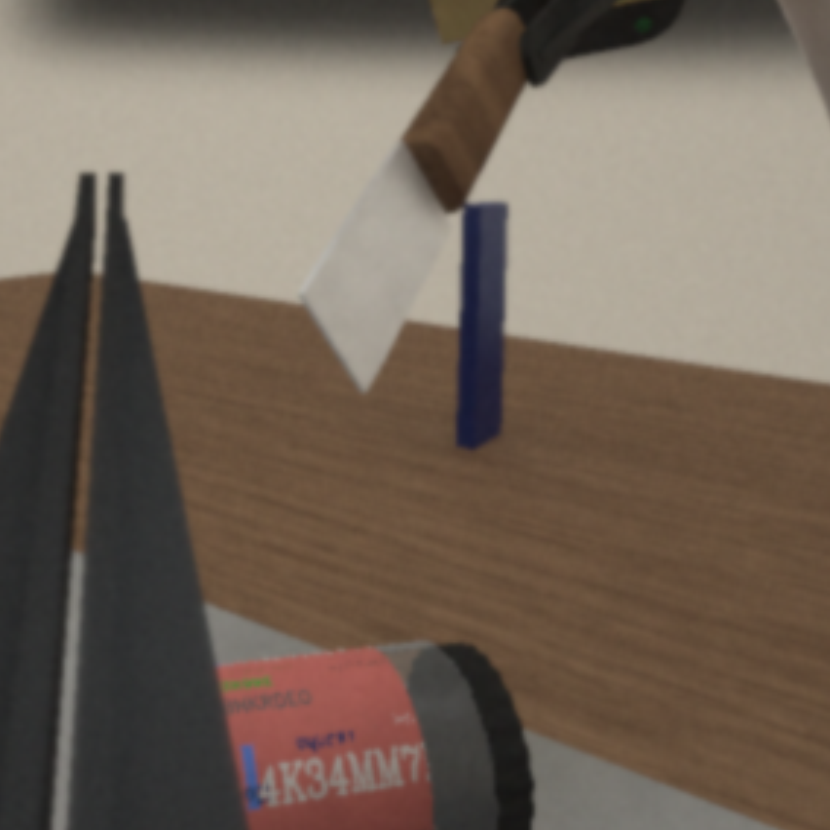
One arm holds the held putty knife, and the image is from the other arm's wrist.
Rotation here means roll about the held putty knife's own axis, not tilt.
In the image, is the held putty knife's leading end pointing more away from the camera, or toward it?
toward

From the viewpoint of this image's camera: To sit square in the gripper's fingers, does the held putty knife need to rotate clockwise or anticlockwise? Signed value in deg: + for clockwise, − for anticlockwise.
9

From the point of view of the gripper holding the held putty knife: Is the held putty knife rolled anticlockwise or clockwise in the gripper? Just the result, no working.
clockwise
